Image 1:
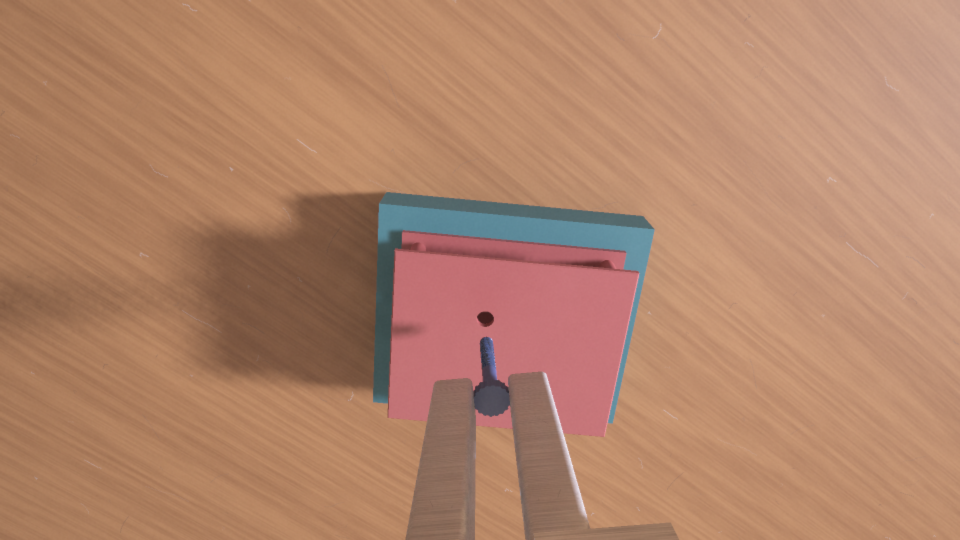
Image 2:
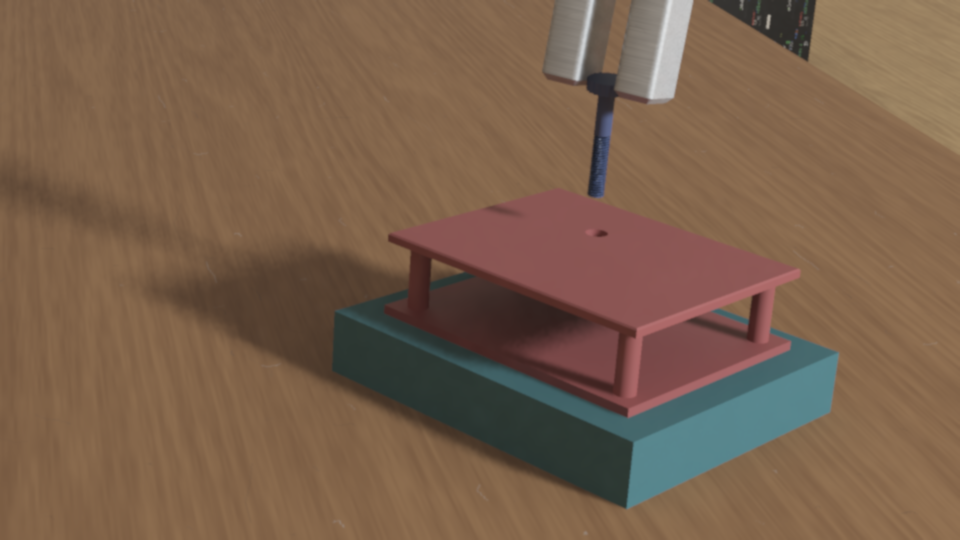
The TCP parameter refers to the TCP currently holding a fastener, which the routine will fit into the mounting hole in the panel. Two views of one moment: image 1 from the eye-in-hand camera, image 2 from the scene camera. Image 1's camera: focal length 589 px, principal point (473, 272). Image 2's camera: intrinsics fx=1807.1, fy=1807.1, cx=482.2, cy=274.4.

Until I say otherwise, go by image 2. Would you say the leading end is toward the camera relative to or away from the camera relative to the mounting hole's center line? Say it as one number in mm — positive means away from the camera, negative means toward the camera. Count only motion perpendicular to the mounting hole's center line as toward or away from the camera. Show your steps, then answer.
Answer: Image 2: leading end at (595, 195), mounting hole at (596, 233)
Image 1: leading end at (486, 342), mounting hole at (485, 319)
Let g be the gap along the axis, d the offset away from image 2's camera, and s the offset to the right in image 2
s ≈ -1.1 mm
In image 2 it looks 8.7 mm out along the axis: 0.95 g + 0.32 d = 8.7
In image 1 it looks 6.7 mm out along the axis: 0.45 g - 0.75 d - 0.48 s = 6.7
Solving: g = 9.9 mm, d = -2.3 mm
So: -2.3

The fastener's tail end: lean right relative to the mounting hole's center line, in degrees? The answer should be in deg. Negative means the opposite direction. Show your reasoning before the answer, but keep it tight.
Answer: Leading end at (595, 195)
20 mm back along its center line: (604, 112)
If it were straight, that would be at (603, 111)
The difference has a component of 1.5 px right
At about 4.43 px/mm, that's 1.5 / 4.43 = 0.3 mm
Its tail end leans asin(0.3 / 20) = 1° that way, so its leading end points left
So: 1

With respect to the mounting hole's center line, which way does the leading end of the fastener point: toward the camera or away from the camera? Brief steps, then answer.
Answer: Leading end at (595, 195)
20 mm back along its center line: (604, 112)
If it were straight, that would be at (603, 111)
The difference has a component of 1.5 px toward the camera
At about 1.14 px/mm, that's 1.5 / 1.14 = 1.3 mm
Its tail end leans asin(1.3 / 20) = 4° that way, so its leading end points away from the camera
So: away

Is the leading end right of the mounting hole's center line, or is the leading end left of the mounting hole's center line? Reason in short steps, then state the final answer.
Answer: Leading end at (595, 195), mounting hole at (596, 233)
Gap along the axis ≈ 9.9 mm
Pushed straight in, it lands at (591, 235)
Its miss has a component of 4.8 px left
Scale that way ≈ 4.3 px/mm
Offset = 4.8 / 4.3 = 1.1 mm
So: left
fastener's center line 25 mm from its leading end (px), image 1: (491, 393)
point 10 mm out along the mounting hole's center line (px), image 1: (485, 334)
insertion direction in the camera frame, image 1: [0.02, -0.37, 0.93]
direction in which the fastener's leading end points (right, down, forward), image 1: [-0.03, -0.42, 0.91]
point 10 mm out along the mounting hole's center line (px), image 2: (600, 192)
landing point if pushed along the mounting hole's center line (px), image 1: (486, 326)
